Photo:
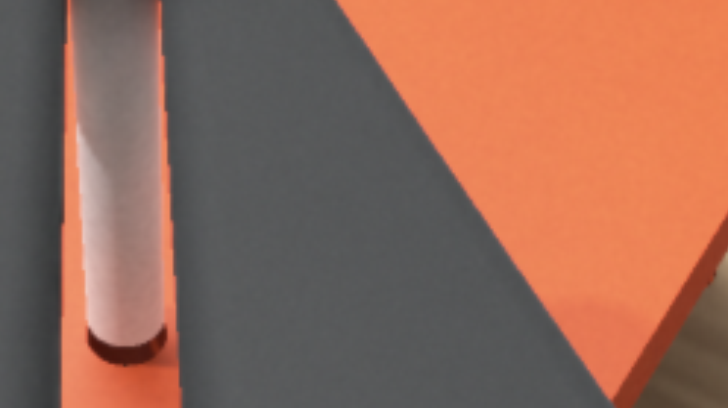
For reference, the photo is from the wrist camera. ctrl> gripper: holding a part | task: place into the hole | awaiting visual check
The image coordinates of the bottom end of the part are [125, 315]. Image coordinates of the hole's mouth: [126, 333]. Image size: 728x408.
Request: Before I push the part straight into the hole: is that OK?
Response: Yes. It's lined up and straight, so push it straight in.

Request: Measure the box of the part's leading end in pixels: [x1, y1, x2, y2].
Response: [87, 285, 164, 346]

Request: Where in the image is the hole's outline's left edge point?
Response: [85, 334]

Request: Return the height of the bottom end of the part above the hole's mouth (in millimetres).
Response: 1.7 mm

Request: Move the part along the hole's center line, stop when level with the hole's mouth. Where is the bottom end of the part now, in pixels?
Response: [126, 333]
